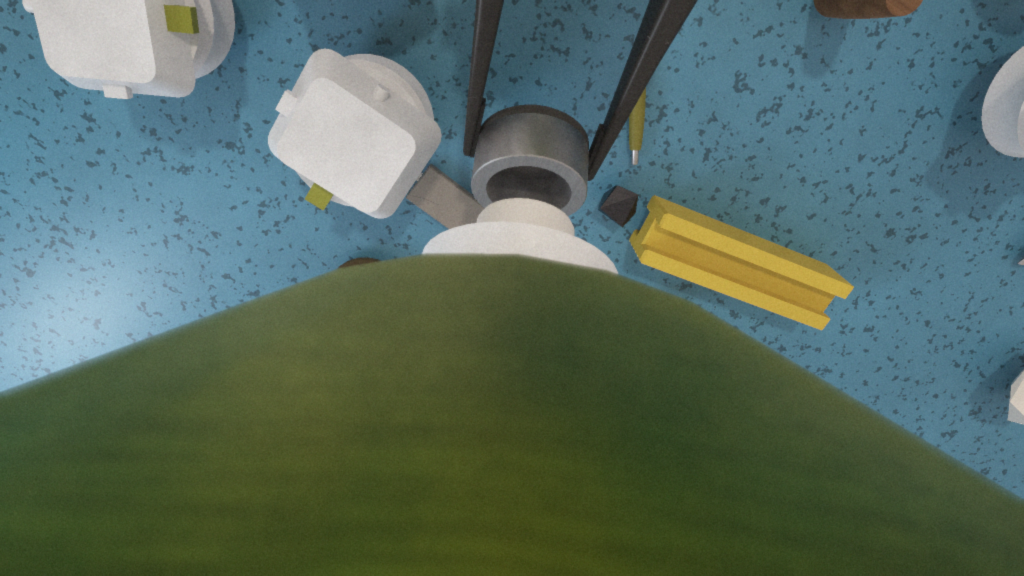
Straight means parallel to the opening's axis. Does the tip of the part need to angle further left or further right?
Further left
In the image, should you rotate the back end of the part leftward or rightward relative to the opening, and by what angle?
Rightward, 2°
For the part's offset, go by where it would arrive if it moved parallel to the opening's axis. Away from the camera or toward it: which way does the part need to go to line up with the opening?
away
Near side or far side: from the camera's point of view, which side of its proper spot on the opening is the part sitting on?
Near side
